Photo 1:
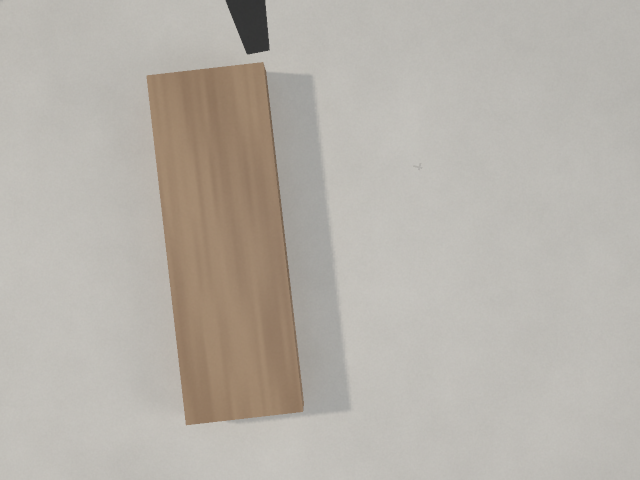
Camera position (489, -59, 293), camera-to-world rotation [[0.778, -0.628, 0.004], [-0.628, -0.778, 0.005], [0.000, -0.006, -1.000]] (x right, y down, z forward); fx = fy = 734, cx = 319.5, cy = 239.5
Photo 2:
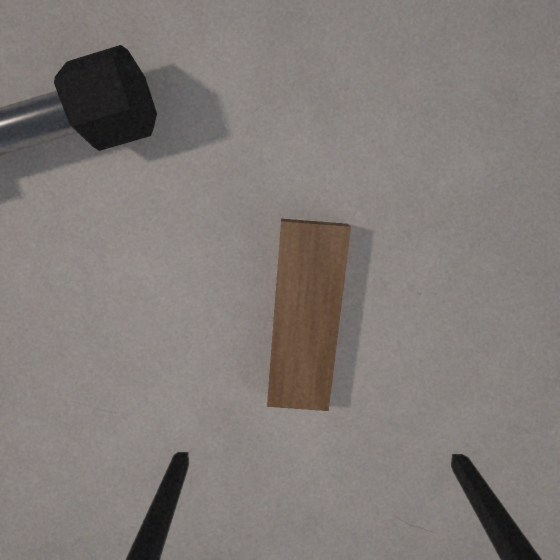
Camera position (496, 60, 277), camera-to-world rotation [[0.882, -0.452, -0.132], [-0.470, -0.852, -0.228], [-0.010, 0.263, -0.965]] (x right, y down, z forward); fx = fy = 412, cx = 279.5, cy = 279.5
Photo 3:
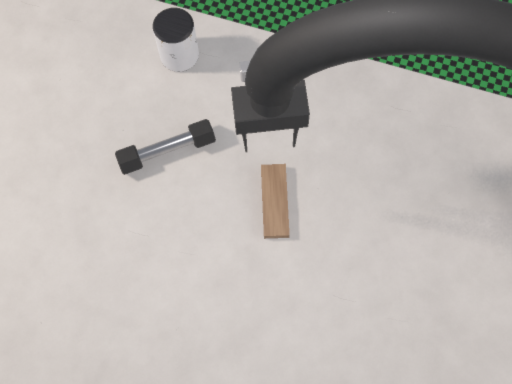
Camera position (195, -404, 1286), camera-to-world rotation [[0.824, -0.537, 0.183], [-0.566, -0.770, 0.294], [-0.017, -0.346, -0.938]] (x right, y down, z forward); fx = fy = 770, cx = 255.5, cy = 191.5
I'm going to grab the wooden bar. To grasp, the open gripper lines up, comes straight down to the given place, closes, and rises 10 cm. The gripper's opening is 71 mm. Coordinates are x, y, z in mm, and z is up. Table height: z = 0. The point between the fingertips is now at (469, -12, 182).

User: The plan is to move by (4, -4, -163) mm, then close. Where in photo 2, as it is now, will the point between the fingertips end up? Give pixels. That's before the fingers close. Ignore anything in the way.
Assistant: (307, 290)

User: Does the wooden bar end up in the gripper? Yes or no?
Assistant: No

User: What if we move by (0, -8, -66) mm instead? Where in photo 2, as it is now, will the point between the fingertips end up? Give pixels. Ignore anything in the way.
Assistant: (315, 368)

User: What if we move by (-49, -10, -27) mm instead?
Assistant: (203, 483)

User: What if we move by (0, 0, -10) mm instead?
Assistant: (316, 435)
